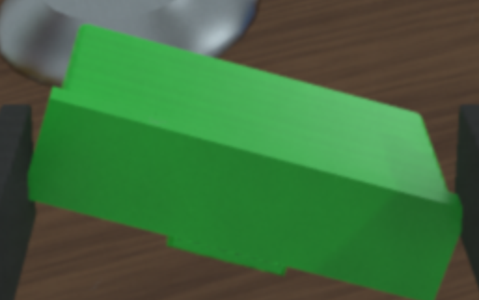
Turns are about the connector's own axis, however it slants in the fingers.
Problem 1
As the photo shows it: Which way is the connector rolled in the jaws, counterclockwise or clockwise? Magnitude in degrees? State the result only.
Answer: 16 degrees clockwise
